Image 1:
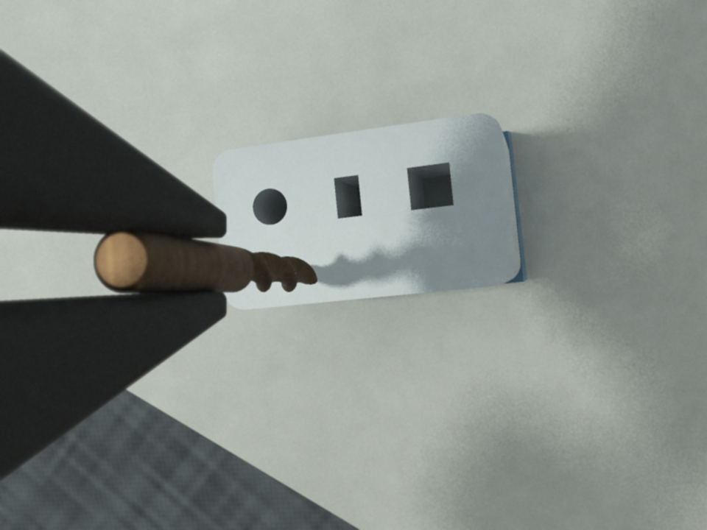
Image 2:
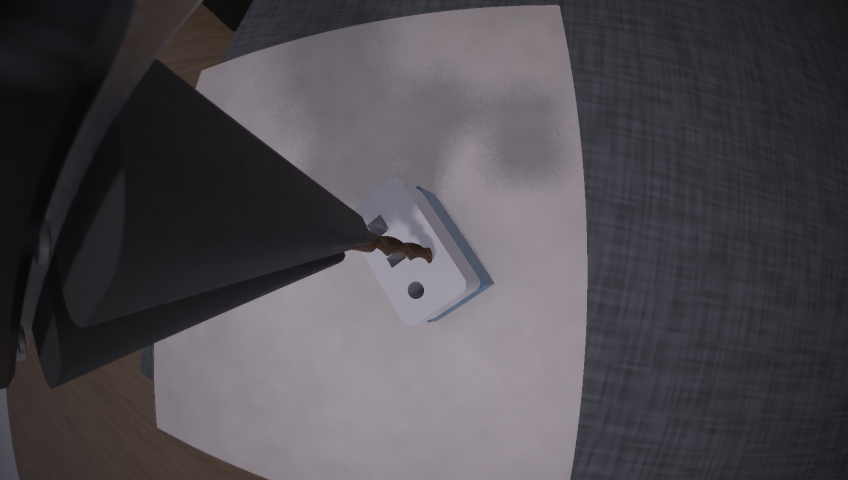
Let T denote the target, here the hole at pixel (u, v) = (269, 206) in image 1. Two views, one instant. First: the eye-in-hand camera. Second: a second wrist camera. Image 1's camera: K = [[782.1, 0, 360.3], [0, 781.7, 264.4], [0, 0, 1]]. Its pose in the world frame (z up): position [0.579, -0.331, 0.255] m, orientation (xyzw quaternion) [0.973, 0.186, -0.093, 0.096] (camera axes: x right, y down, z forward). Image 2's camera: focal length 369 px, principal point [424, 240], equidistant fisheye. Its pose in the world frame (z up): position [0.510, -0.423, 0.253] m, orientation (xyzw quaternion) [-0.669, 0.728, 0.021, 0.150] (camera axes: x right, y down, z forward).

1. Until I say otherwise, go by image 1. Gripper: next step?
Tilt the held drill bit's back end 2° toward the bottom of the picture and 4° to the far side, pivoting on its leading end. Shift the held drill bit 16.7 mm toward the top of the picture and 12.8 mm to the far side. Then slide it straight in.

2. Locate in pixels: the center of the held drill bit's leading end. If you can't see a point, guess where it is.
[302, 275]

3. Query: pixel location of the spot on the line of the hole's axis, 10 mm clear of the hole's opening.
[255, 203]

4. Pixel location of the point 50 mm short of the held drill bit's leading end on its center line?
[239, 270]

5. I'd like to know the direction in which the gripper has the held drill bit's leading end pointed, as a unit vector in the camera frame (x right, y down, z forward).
[0.16, 0.03, 0.99]

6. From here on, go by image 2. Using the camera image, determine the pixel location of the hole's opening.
[415, 290]

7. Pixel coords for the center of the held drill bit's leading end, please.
[429, 255]

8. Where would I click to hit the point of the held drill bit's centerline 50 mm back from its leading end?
[375, 243]

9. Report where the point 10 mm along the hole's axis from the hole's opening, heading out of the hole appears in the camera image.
[408, 291]

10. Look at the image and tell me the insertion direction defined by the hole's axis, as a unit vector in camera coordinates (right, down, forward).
[0.37, 0.08, 0.93]

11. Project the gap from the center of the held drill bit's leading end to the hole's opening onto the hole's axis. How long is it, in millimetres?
7.6 mm

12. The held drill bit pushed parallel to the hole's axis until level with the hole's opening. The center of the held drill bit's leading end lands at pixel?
[434, 256]

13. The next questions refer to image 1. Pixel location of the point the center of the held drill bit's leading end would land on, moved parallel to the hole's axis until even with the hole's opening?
[311, 274]

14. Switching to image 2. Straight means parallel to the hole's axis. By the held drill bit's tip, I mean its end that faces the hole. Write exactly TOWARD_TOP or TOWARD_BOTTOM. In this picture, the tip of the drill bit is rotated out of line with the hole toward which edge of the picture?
TOWARD_BOTTOM
